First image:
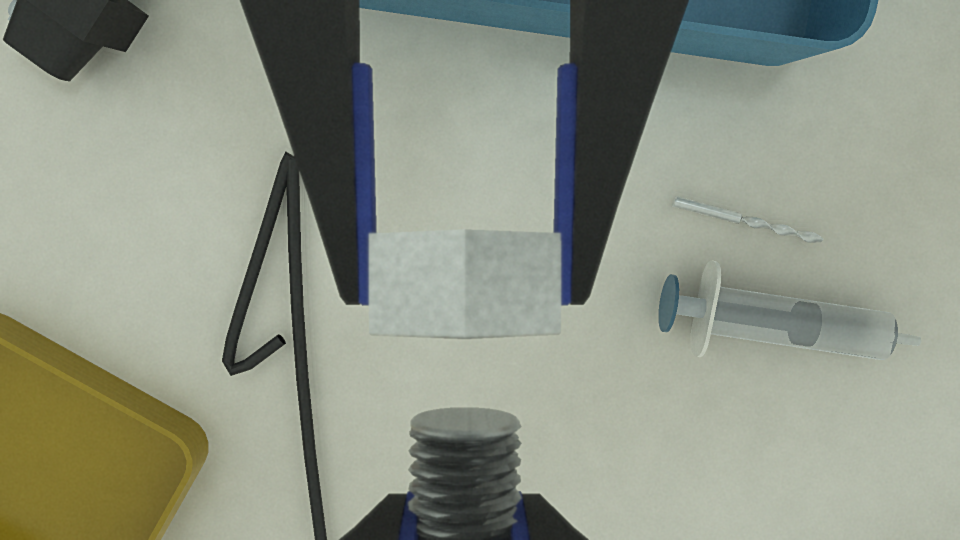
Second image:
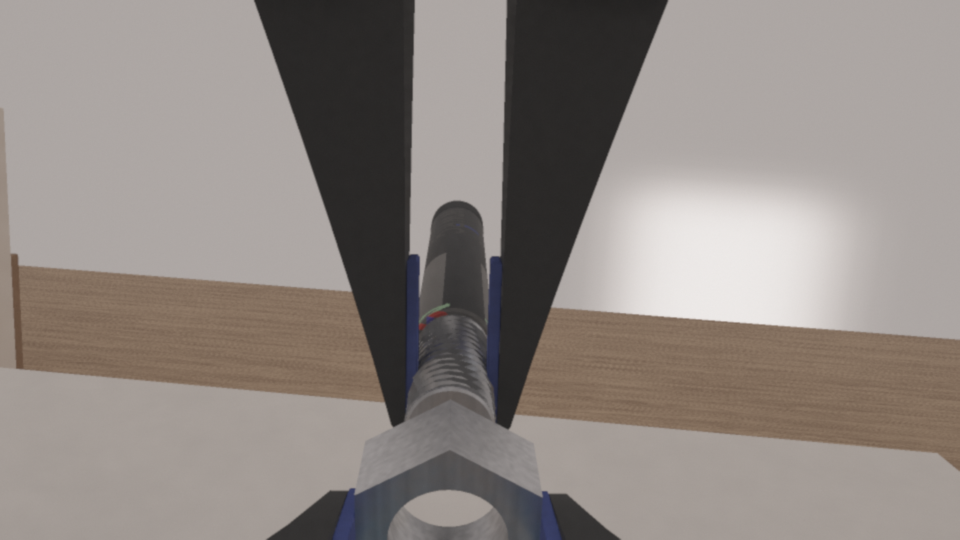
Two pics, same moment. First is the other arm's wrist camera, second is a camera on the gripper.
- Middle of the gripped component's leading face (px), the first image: (465, 331)
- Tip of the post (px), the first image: (465, 418)
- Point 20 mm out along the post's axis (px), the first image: (465, 275)
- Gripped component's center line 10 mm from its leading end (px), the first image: (465, 261)
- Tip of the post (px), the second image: (450, 429)
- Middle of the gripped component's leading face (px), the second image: (448, 482)
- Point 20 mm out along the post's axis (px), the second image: (447, 497)
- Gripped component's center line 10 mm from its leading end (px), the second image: (448, 524)
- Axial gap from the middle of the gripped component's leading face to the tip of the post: 11.9 mm
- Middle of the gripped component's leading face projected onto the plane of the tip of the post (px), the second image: (450, 443)
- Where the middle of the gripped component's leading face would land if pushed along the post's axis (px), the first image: (464, 414)
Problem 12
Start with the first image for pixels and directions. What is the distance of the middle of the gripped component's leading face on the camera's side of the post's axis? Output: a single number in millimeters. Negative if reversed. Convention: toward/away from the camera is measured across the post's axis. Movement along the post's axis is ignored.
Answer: -2.6
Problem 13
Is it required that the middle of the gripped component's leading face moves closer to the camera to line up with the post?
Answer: Yes
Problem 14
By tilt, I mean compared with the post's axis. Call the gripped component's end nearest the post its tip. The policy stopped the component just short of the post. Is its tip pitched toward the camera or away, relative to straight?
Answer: Its tip is pitched toward the camera.
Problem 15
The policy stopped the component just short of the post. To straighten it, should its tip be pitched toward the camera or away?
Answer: Its tip should be pitched away from the camera.
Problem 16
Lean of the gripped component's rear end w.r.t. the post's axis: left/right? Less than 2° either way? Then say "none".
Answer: none
